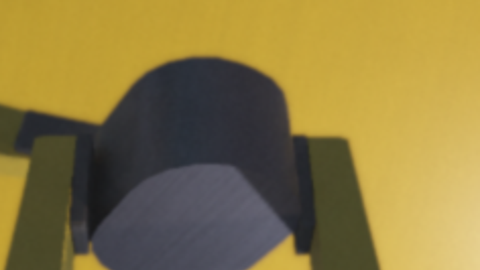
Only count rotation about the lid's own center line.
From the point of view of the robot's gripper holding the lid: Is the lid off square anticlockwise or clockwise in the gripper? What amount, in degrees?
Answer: 30° clockwise
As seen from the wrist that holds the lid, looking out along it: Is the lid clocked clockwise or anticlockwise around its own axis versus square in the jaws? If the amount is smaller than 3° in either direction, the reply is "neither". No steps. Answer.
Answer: clockwise
